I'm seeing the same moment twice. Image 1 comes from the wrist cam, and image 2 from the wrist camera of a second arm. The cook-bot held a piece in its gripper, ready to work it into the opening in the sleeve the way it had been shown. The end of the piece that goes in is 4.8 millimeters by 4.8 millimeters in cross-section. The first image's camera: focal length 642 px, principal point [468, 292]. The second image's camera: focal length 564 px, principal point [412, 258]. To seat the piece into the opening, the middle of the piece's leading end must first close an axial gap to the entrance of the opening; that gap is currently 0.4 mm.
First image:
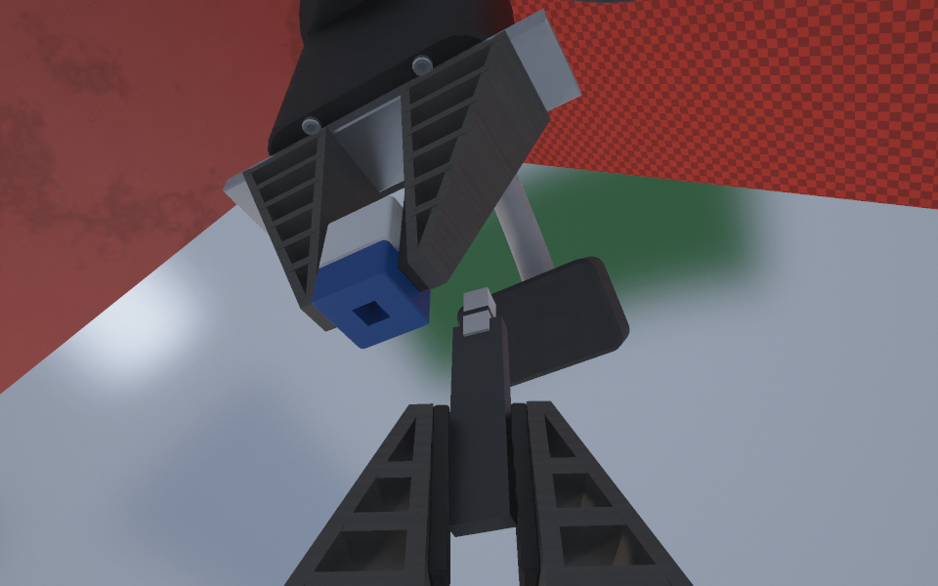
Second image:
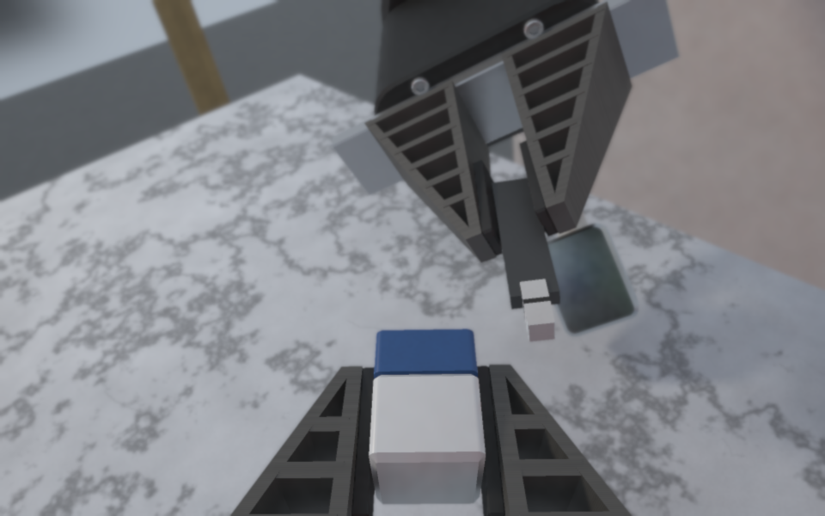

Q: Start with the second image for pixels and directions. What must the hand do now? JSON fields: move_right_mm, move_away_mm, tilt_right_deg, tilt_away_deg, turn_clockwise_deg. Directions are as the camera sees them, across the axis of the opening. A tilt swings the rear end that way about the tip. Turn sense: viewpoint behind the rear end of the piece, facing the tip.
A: {"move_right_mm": -21.4, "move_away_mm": 3.7, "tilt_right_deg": 0, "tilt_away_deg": -3, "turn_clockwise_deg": -9}
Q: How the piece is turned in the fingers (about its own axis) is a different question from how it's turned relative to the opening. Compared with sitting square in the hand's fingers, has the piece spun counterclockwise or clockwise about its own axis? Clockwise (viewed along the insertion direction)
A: counterclockwise
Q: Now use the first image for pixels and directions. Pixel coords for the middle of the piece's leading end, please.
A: [479, 298]
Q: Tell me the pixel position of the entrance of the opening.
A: [371, 313]
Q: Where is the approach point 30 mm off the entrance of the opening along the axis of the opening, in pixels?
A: [353, 449]
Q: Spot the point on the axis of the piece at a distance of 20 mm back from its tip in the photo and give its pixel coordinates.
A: [480, 379]
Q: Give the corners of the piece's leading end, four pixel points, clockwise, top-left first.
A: [463, 292], [487, 286], [495, 303], [472, 309]
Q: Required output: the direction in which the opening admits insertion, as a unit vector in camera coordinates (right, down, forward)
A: [-0.01, -0.72, 0.70]
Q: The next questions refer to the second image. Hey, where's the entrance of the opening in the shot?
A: [425, 356]
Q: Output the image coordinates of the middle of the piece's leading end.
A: [541, 332]
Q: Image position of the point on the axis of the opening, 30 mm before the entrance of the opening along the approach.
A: [423, 245]
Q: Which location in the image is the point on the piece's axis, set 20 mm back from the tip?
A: [526, 257]
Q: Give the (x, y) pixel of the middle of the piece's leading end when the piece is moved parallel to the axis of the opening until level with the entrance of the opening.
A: [542, 334]
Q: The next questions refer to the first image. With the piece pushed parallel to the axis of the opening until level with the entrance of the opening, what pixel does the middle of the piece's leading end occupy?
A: [479, 296]
